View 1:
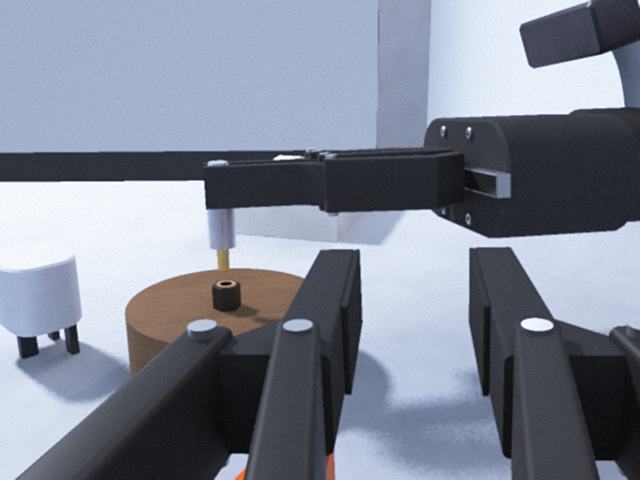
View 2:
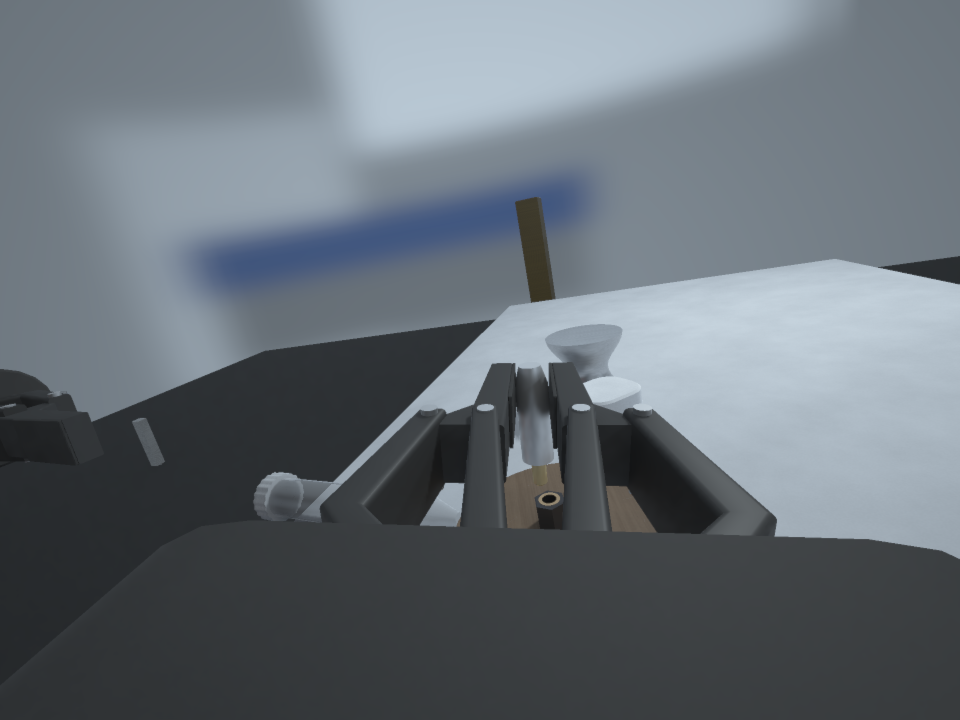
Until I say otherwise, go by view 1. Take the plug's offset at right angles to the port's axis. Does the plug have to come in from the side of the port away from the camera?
No

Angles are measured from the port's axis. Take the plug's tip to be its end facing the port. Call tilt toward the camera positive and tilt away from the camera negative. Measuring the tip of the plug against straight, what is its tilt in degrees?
+4°
